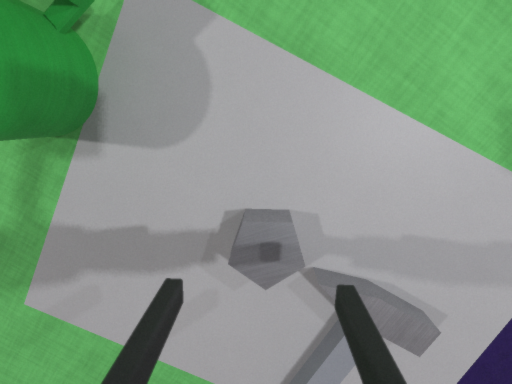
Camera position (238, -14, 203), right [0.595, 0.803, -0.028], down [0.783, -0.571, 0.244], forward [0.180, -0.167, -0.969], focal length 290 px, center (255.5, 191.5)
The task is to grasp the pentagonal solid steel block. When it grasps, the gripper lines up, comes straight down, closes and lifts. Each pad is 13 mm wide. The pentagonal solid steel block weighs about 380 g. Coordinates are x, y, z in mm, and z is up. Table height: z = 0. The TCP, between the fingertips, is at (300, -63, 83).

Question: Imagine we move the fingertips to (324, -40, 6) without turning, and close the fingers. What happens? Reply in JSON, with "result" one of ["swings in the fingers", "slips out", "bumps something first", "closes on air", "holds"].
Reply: {"result": "bumps something first"}
